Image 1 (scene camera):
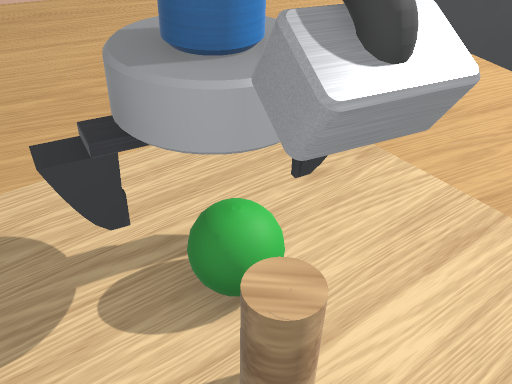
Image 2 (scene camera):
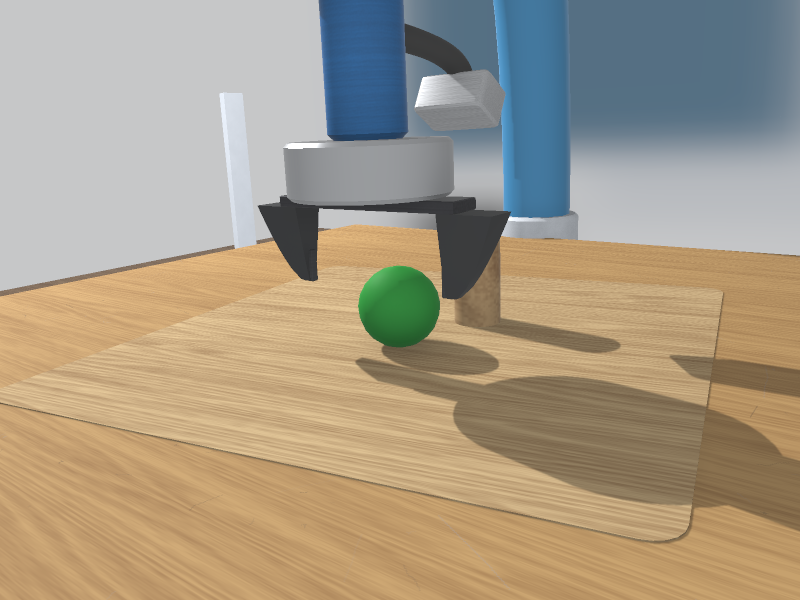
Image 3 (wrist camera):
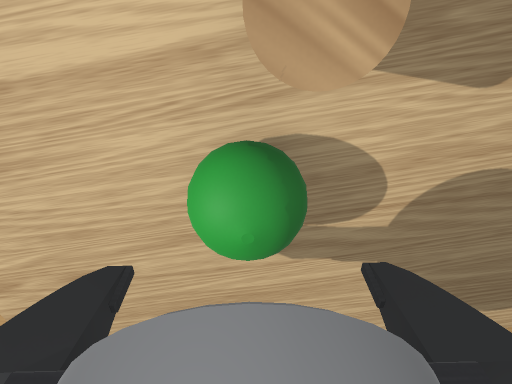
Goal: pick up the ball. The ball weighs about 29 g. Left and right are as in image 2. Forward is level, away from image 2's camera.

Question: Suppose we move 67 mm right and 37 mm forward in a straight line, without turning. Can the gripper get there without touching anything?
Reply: Yes
